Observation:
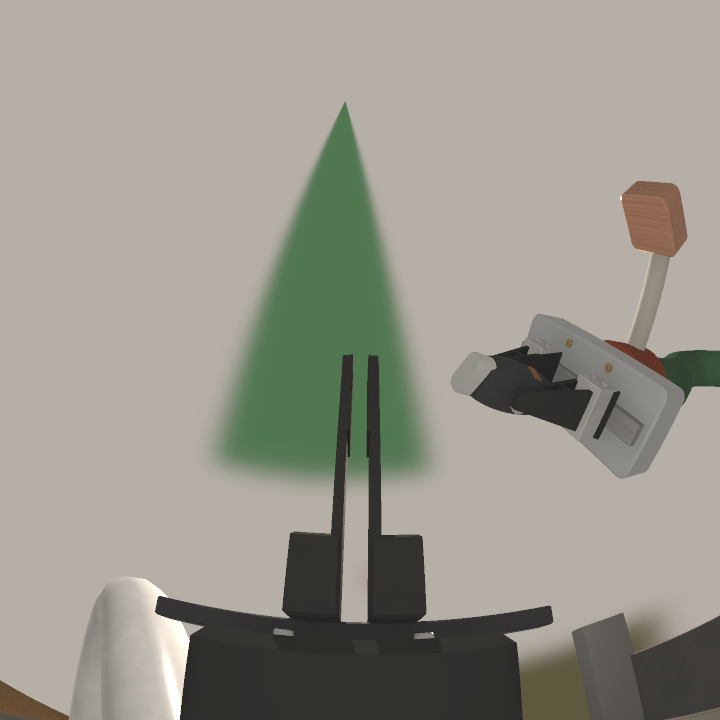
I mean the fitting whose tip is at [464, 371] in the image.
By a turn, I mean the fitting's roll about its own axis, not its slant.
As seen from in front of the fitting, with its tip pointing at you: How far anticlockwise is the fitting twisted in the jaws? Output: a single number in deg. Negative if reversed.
-17
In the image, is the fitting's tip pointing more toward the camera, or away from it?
toward
